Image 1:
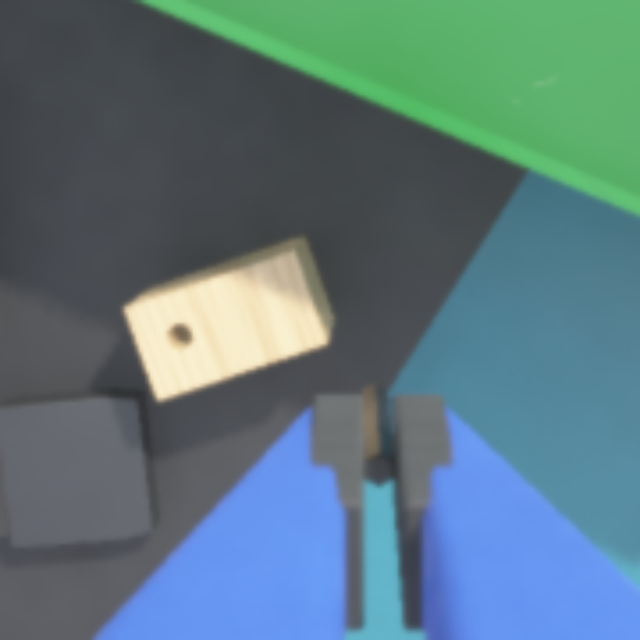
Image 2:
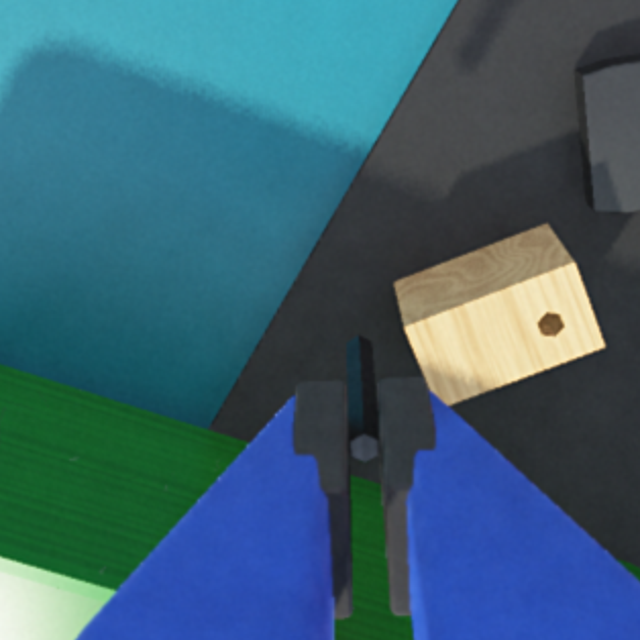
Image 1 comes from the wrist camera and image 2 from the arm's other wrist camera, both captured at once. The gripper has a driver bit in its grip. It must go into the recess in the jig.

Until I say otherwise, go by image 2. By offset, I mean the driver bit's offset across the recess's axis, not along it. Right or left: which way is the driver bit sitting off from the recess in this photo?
left
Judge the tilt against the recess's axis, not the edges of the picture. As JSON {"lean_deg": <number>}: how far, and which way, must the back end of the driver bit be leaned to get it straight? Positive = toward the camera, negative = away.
{"lean_deg": -2}
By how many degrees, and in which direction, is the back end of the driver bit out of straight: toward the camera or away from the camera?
2°, toward the camera
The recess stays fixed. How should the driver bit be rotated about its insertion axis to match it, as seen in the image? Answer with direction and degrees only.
counterclockwise 19 degrees
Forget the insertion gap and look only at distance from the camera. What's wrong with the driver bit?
Too close to the camera.
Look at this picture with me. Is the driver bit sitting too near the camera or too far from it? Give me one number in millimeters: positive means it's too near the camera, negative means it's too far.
+16.0 mm
